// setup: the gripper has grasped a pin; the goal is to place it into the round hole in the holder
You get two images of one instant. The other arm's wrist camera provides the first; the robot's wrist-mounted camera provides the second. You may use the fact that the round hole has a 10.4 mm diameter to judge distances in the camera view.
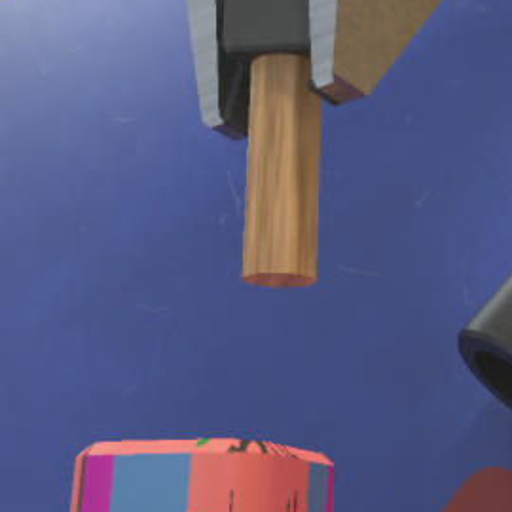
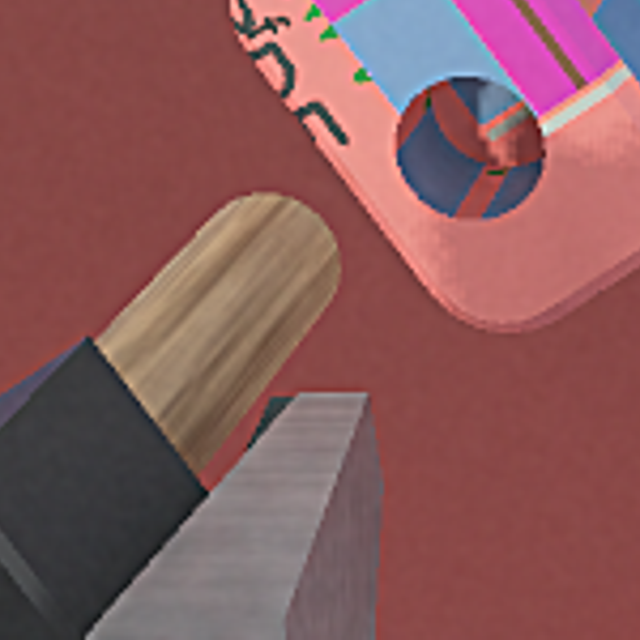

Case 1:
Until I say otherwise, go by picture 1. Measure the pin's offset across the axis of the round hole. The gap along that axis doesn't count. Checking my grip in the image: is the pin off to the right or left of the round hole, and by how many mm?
Right, 3 mm
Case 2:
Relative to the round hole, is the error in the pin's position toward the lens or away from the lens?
Toward the lens
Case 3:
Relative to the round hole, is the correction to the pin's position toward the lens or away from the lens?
Away from the lens
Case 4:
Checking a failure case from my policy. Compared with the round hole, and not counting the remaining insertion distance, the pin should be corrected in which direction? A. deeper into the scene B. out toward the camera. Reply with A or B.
A
